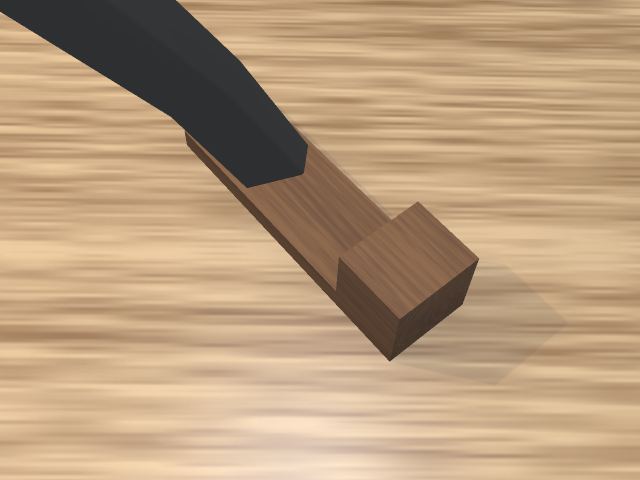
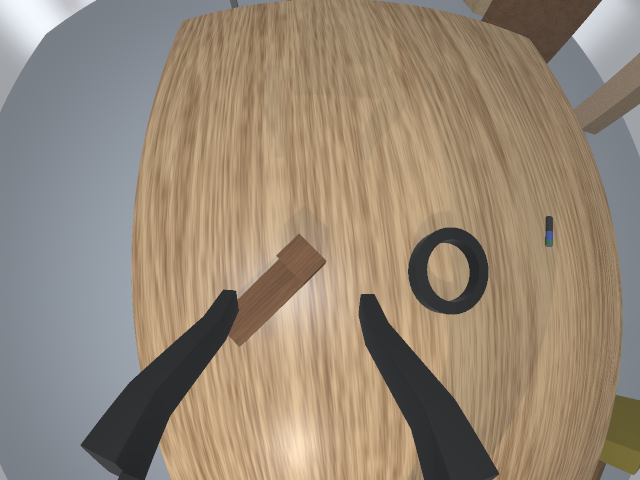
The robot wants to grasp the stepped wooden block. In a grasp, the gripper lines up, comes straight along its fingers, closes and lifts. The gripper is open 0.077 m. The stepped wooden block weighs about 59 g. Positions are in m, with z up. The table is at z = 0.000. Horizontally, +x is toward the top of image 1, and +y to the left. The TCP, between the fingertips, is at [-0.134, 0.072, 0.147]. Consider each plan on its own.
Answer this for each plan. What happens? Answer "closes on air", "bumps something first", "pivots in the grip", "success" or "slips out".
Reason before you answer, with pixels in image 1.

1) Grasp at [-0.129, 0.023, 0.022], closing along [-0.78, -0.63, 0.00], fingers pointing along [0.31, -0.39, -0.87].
Open fingertips: [358, 202] and [489, 333]
Their height above the table: 0.022 m
Way in: clear.
The fingers overlap it by 0.022 m from their tips.
Width at the pads: 0.033 m
Once gripped, the pads press on it head-on.
Weight: about 59 g
Center of mass: [348, 235]
The pads can hold that.
Answer: success

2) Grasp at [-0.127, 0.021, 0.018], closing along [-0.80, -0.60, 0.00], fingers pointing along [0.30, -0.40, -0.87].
Open fingertips: [364, 203] and [489, 336]
Their height above the table: 0.018 m
Way in: clear.
The fingers overlap it by 0.027 m from their tips.
Width at the pads: 0.034 m
Once gripped, the pads press on it head-on.
Weight: about 59 g
Center of mass: [348, 235]
The pads can hold that.
Answer: success
